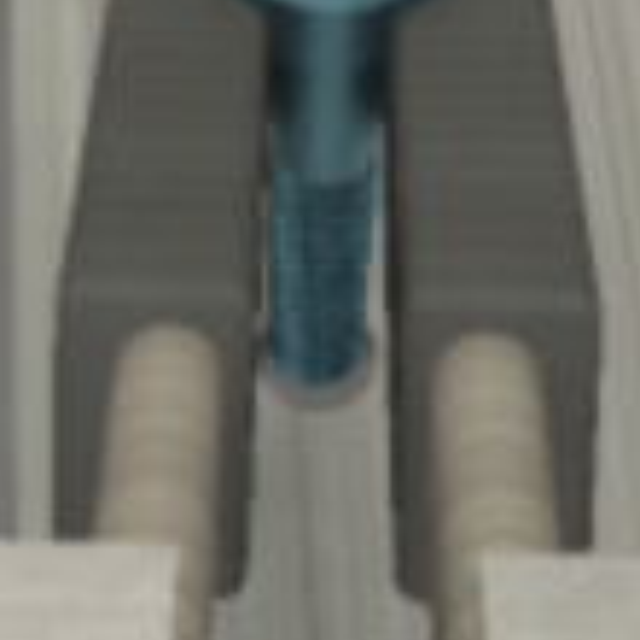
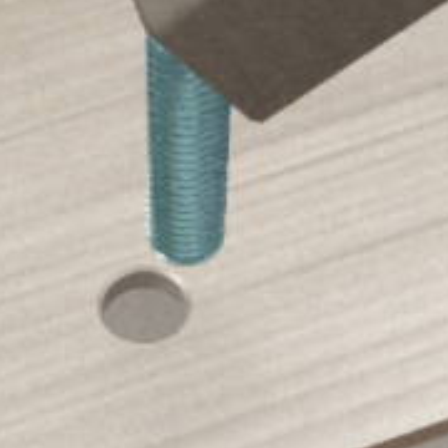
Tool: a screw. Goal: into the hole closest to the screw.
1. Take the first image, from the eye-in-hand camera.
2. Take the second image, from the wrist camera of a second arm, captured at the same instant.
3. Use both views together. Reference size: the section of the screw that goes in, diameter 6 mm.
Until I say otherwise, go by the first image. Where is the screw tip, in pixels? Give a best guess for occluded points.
(314, 340)

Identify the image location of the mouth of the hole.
(317, 351)

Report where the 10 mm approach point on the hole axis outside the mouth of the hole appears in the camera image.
(321, 272)

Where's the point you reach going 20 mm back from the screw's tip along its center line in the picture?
(322, 167)

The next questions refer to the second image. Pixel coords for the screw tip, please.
(185, 236)

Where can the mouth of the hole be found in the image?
(144, 303)

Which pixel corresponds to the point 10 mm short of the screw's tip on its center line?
(187, 153)

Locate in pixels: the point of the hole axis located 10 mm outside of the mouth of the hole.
(143, 228)

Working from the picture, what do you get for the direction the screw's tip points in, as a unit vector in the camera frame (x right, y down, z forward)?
[0.06, 0.51, 0.86]

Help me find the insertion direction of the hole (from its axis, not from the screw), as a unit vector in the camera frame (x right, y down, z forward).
[0.06, 0.51, 0.86]

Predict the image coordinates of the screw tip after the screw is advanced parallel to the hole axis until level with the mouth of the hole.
(184, 296)

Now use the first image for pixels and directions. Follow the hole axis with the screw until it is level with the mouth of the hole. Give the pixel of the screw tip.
(312, 403)

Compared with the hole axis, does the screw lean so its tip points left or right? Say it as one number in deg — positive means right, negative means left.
0
